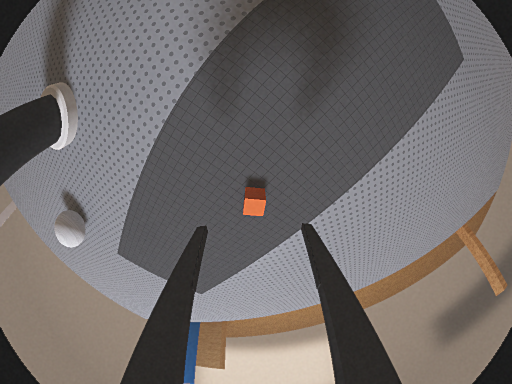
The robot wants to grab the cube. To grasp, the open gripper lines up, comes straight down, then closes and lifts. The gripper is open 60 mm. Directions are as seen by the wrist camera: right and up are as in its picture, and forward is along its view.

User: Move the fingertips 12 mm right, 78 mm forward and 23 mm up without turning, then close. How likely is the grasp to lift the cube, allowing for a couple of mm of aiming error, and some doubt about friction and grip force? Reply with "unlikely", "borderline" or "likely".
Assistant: borderline

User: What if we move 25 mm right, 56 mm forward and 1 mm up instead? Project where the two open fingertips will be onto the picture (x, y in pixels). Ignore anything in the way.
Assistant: (249, 215) and (311, 213)

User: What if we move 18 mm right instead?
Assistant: (234, 229) and (326, 225)

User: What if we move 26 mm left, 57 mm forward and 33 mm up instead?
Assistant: (197, 182) and (259, 180)

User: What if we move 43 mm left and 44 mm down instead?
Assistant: (157, 280) and (235, 287)

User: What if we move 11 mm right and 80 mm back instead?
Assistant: (162, 301) and (411, 276)

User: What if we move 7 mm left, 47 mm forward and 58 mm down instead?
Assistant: (216, 276) and (278, 276)

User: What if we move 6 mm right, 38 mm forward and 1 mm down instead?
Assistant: (226, 220) and (297, 218)

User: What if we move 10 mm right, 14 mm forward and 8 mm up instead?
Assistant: (226, 213) and (310, 211)
